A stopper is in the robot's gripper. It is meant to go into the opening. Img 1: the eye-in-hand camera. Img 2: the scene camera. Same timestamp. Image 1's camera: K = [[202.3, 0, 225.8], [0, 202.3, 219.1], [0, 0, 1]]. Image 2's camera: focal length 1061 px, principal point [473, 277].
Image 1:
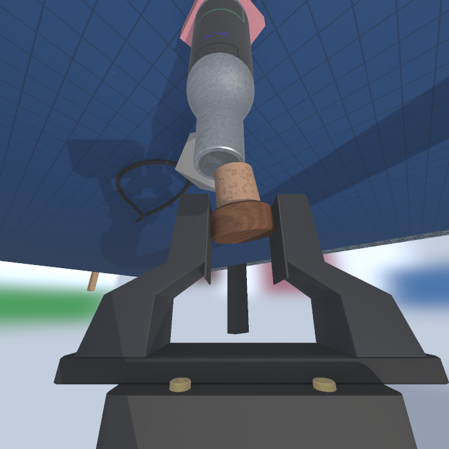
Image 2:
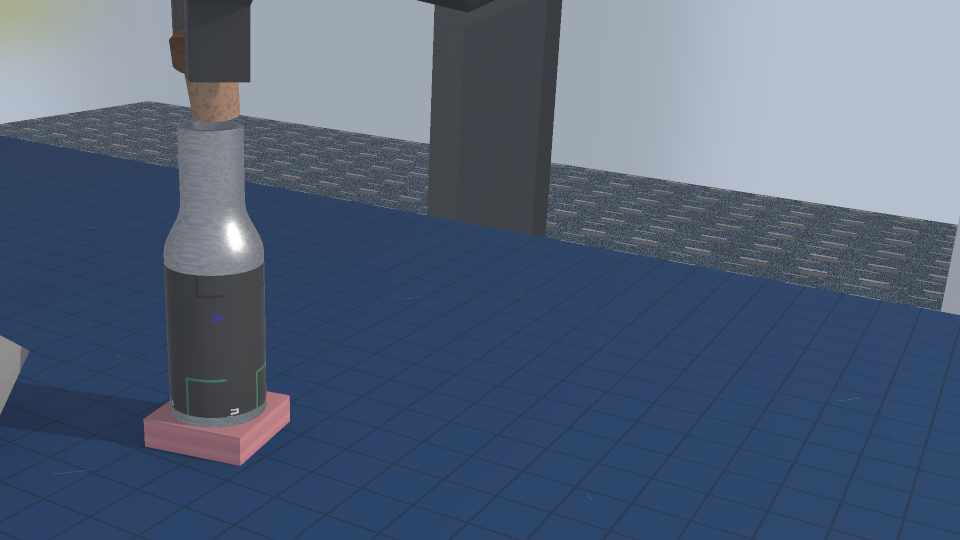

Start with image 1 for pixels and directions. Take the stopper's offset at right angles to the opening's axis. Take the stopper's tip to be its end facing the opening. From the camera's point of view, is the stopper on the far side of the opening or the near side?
The near side

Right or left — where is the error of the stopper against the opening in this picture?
Right

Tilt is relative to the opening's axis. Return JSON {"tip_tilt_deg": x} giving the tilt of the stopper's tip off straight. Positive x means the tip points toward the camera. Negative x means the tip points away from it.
{"tip_tilt_deg": 7}

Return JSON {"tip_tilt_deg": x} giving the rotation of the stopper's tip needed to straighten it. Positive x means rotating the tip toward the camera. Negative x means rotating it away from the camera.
{"tip_tilt_deg": -7}

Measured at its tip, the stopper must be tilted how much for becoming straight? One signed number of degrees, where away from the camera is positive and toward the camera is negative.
+7°

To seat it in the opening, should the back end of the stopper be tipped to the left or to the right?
left
